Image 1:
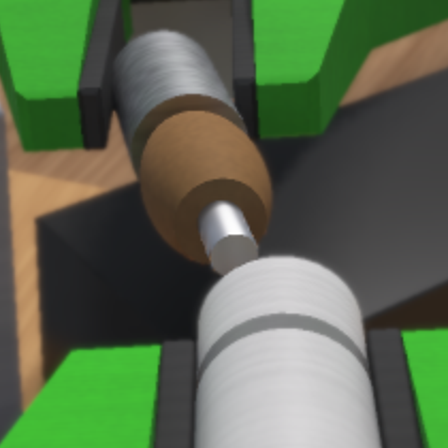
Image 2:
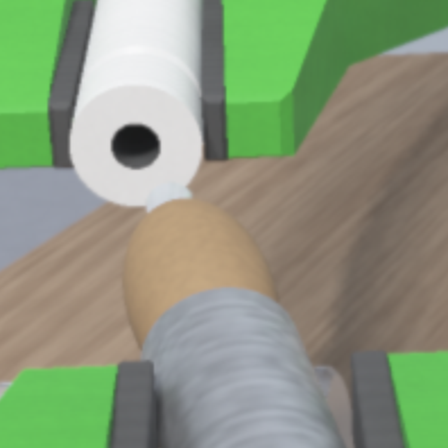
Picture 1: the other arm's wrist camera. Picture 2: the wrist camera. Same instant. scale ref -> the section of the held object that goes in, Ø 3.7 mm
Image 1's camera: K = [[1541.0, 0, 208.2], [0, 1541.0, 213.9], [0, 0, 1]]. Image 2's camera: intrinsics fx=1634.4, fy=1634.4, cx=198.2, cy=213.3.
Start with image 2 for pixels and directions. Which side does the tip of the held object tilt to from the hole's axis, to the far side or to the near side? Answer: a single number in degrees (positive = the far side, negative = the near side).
-1
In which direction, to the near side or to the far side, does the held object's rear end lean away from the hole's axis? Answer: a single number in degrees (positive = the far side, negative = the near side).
1
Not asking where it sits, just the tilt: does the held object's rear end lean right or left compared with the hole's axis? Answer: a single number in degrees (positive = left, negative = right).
-10
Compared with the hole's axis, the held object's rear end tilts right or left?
Right
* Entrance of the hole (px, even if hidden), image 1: (280, 329)
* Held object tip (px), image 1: (234, 255)
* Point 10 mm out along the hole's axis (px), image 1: (275, 259)
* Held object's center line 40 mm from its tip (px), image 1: (164, 88)
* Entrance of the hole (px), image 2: (135, 146)
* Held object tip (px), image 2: (169, 202)
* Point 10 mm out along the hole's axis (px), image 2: (130, 197)
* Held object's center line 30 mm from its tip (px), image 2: (243, 425)
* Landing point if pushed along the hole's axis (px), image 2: (172, 145)
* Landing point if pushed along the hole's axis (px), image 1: (235, 332)
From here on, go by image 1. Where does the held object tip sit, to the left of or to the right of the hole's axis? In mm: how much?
Left, 3.0 mm
